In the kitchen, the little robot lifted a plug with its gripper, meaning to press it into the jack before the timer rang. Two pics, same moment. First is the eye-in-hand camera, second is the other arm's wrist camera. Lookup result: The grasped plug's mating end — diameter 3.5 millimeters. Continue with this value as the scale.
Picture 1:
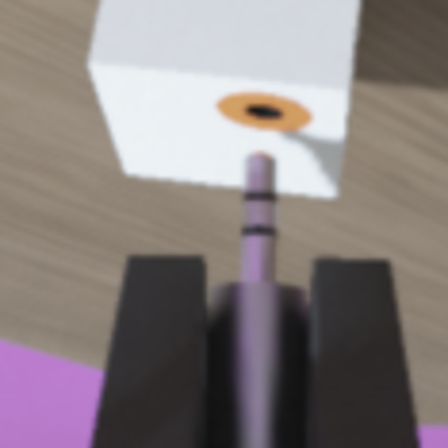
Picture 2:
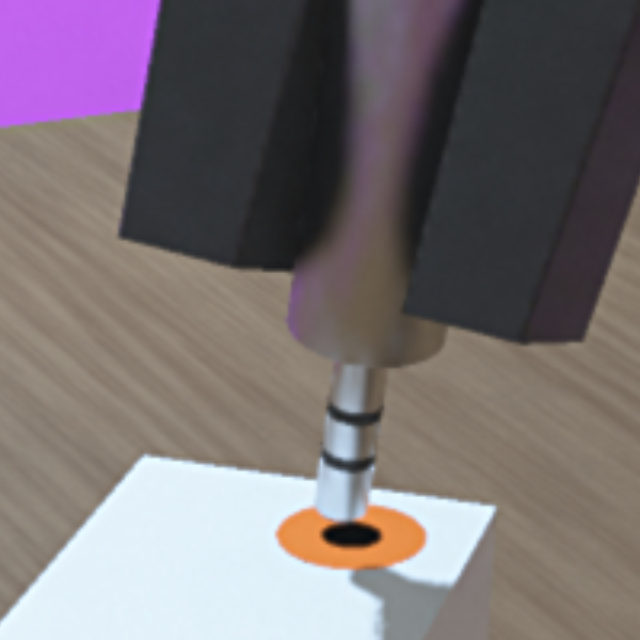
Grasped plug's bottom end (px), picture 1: [260, 154]
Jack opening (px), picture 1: [264, 112]
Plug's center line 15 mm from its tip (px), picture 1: [258, 301]
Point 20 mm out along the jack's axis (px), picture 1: [237, 305]
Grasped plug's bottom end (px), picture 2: [339, 512]
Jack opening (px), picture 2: [351, 535]
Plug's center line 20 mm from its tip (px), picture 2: [379, 245]
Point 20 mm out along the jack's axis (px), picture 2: [364, 258]
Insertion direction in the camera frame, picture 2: [-0.11, 0.93, 0.35]
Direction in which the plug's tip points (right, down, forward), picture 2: [-0.21, 0.88, 0.43]
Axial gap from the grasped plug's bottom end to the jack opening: 3.3 mm
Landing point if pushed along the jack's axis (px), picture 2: [337, 557]
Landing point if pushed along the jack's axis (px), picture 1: [265, 124]

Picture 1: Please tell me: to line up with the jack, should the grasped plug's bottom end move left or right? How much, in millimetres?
0.3 mm left

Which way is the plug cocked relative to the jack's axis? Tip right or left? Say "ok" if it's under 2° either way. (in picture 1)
Left

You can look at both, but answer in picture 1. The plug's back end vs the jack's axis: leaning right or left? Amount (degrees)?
7° right

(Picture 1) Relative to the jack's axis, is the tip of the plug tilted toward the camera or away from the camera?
Toward

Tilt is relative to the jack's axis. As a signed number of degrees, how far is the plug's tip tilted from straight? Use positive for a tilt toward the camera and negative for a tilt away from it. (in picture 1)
+5°

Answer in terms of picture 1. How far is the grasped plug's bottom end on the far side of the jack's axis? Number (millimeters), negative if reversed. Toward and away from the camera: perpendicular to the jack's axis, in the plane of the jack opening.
3.3
